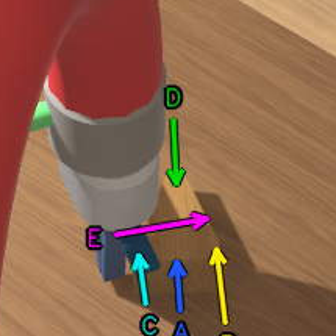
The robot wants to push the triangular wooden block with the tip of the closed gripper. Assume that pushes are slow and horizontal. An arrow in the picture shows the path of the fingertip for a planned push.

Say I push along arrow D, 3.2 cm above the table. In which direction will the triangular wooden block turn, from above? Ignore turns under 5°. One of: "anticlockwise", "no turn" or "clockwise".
no turn

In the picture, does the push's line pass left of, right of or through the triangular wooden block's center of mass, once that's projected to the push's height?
Through it

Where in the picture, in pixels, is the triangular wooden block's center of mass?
[177, 240]

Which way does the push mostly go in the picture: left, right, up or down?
down

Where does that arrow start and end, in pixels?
From [173, 120] to [176, 183]
